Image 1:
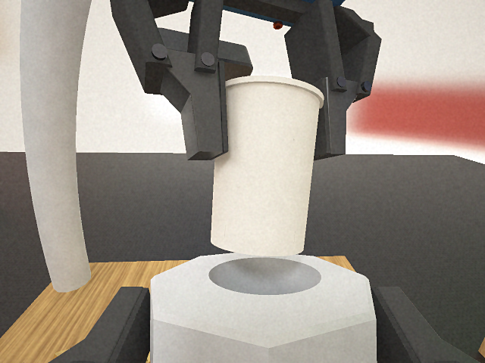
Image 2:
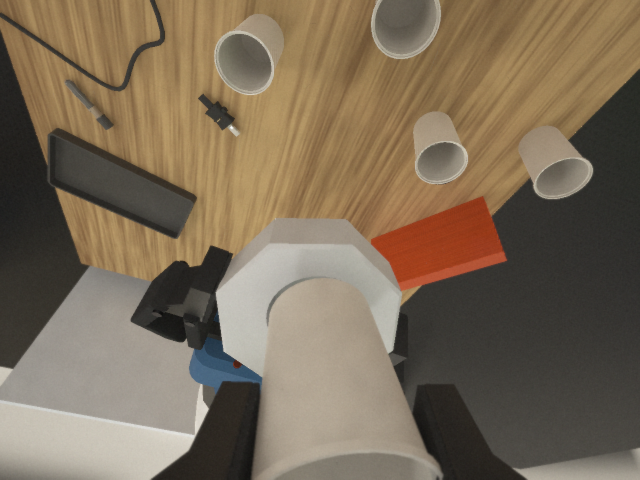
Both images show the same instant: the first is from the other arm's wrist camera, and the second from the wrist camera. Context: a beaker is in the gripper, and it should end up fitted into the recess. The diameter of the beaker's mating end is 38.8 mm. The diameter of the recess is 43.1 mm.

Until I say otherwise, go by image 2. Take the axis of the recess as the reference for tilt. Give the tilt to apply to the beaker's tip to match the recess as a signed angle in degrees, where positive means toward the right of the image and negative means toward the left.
+4°
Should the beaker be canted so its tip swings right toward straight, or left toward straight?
Right
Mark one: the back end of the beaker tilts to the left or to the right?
right
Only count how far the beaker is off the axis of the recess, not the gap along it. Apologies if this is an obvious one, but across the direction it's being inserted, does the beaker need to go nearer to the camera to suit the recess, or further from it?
further
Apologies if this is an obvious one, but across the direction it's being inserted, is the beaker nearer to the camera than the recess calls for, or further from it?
nearer
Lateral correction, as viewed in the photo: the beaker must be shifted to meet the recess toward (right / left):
Left
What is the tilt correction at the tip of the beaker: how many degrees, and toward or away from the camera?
3° away from the camera
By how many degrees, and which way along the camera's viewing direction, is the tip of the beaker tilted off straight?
3° toward the camera
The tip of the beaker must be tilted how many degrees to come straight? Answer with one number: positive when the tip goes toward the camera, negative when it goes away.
-3°
